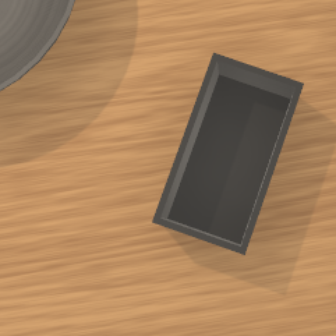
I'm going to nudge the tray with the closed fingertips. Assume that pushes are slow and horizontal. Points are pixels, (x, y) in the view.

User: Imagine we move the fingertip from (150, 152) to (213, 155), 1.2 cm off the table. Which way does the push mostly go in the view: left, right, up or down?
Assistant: right

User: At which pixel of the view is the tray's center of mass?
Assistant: (229, 156)

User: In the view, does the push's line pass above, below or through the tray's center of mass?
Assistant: Through it

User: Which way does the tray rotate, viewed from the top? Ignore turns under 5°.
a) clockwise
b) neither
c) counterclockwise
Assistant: b
